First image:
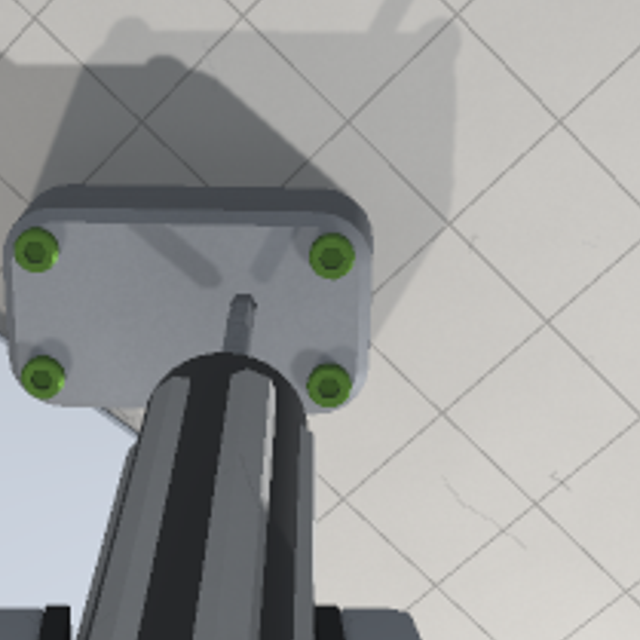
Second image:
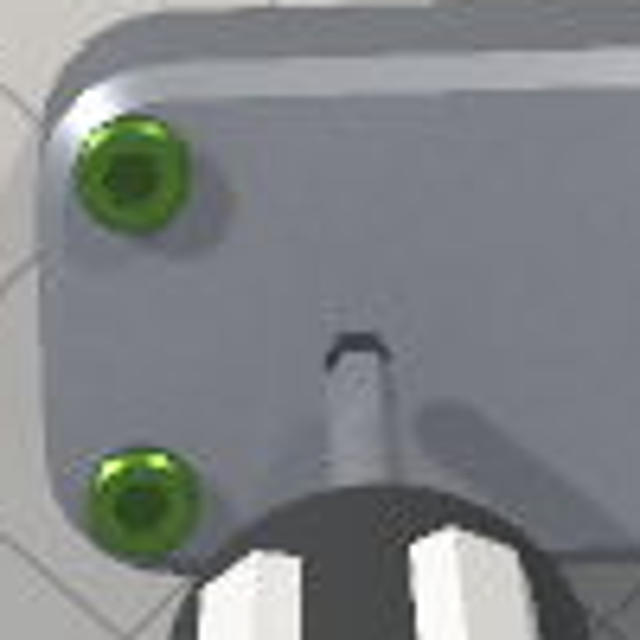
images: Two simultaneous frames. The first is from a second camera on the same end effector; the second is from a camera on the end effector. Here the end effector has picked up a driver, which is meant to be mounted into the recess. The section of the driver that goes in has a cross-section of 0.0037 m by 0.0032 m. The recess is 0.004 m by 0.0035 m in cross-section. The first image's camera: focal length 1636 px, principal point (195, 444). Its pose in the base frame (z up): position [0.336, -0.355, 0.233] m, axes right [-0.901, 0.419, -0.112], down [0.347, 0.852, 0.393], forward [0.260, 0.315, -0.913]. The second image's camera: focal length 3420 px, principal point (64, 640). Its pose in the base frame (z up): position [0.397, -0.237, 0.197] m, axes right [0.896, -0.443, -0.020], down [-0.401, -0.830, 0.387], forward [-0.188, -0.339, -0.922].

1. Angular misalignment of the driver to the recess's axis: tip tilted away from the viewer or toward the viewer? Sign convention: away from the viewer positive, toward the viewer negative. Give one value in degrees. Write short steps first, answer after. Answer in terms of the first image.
If it were straight, the driver would be seen about 19° from end-on
It's seen about 19° from end-on
Its back end leans 19 - 19 = 0°
Answer: 0
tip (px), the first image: (241, 312)
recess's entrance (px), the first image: (243, 305)
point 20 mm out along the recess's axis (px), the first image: (230, 354)
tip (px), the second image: (360, 379)
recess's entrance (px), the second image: (358, 361)
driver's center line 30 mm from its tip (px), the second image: (372, 583)
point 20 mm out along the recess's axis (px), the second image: (381, 486)
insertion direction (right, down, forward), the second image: [0.02, -0.39, 0.92]
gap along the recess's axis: 3.0 mm
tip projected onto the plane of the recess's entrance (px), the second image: (357, 362)
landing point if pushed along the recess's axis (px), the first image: (243, 305)
